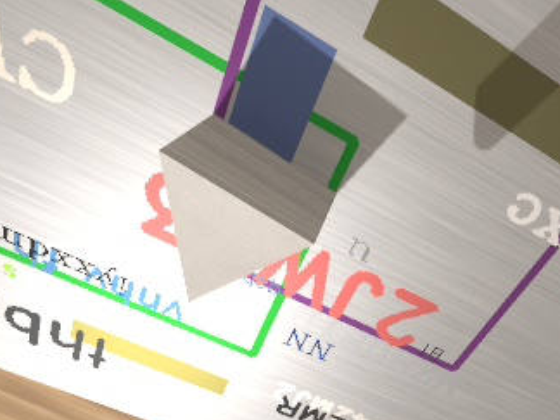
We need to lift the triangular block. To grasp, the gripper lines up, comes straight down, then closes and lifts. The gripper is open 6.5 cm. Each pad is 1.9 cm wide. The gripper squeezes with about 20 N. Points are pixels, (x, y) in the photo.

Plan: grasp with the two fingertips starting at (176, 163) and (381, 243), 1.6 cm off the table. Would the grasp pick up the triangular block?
Yes
